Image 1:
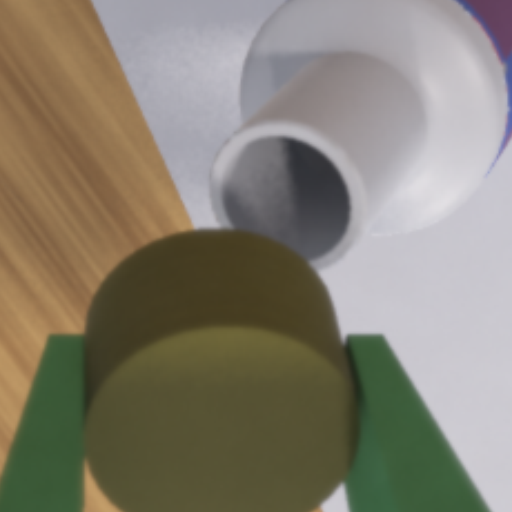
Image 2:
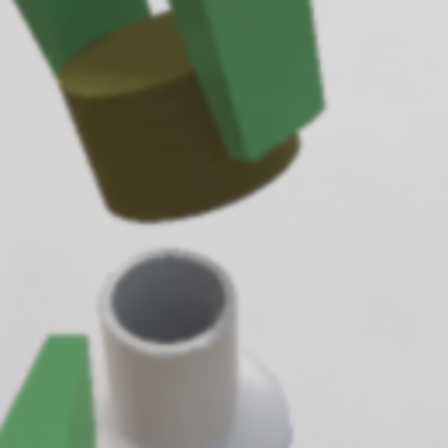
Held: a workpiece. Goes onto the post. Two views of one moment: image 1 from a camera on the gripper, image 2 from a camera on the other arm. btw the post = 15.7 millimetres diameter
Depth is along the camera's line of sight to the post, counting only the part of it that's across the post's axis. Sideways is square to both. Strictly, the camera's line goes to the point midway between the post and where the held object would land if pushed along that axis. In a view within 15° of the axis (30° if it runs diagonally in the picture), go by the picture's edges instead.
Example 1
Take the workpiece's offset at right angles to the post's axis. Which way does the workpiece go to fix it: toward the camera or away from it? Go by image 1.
Toward the camera, 5 mm.
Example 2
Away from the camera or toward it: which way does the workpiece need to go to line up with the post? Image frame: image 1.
toward
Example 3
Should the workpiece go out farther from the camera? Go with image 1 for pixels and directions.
No
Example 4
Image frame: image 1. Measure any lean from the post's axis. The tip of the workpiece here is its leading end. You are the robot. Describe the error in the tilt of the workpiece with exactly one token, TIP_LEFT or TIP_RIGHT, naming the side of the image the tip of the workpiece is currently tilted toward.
TIP_LEFT
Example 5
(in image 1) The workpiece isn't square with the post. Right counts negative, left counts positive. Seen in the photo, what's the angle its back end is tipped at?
-24.8°
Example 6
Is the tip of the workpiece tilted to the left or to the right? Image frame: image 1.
The tip is tilted to the left.
